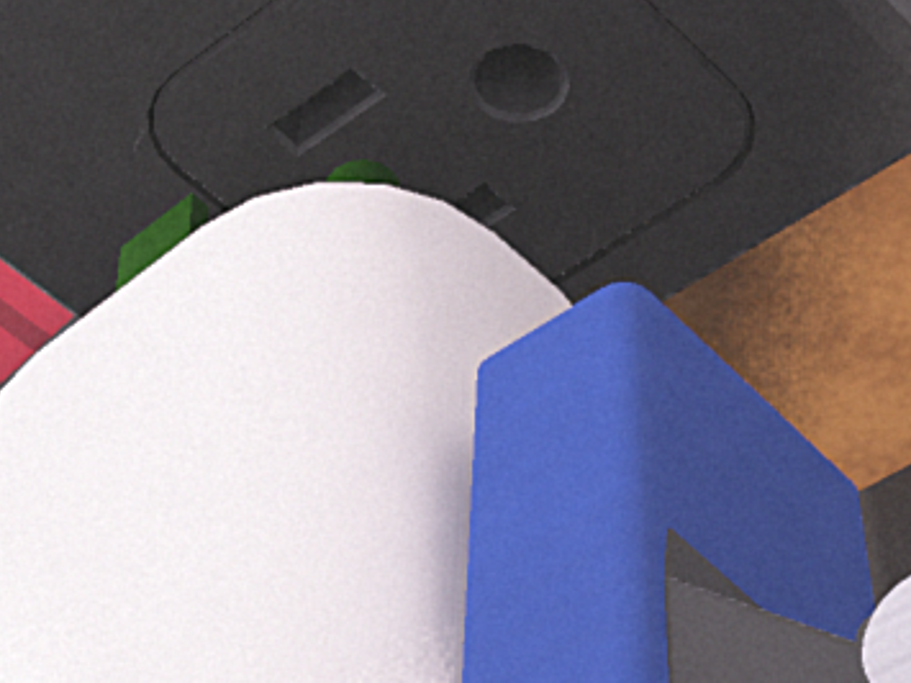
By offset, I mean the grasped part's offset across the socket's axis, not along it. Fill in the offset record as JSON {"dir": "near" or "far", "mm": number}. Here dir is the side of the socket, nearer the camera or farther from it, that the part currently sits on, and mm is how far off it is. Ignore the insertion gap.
{"dir": "far", "mm": 4.1}
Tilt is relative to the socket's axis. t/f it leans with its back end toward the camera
true
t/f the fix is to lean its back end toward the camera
false
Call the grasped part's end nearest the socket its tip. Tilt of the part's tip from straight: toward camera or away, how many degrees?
Away, 4°
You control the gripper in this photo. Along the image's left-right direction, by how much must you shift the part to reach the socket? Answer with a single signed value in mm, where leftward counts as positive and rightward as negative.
-9.4 mm
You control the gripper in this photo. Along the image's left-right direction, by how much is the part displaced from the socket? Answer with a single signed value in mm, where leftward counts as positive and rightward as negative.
+9.4 mm
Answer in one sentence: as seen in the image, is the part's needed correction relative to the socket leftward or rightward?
Its needed correction is rightward.
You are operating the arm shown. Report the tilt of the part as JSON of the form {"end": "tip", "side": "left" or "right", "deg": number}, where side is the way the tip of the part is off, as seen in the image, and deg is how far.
{"end": "tip", "side": "left", "deg": 4}
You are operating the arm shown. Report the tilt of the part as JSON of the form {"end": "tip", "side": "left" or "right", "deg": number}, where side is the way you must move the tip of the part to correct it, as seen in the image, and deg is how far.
{"end": "tip", "side": "right", "deg": 4}
